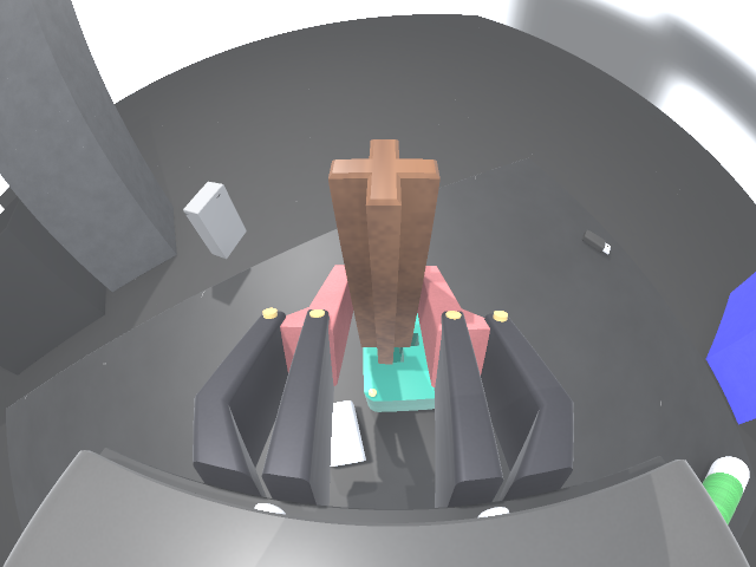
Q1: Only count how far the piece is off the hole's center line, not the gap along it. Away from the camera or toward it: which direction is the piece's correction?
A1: Away from the camera.
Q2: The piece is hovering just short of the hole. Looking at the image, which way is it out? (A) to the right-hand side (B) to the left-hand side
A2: B
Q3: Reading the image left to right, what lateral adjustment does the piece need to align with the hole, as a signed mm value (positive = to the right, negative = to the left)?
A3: +6 mm
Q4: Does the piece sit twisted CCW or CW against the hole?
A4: It sits twisted 3° CW.
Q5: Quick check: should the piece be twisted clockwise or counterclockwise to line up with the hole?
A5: counterclockwise
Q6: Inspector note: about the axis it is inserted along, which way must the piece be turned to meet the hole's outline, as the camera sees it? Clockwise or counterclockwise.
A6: counterclockwise
